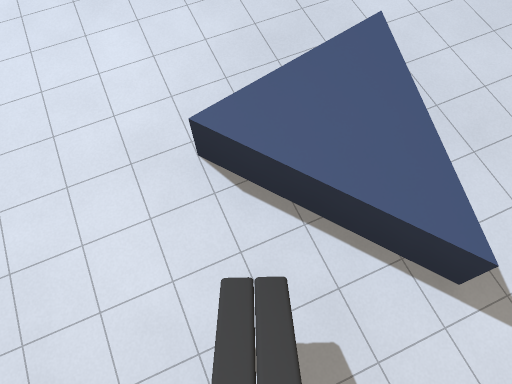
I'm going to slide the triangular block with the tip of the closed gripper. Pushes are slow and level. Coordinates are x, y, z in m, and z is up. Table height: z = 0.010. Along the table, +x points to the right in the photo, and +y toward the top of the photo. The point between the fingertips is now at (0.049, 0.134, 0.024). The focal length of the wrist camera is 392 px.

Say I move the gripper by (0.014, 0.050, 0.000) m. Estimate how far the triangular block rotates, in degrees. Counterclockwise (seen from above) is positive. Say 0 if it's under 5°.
-16

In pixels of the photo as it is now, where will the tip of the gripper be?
(299, 134)

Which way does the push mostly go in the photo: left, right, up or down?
up

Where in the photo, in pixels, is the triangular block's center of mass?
(342, 137)

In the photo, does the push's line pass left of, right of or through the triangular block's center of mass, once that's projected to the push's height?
Left of it
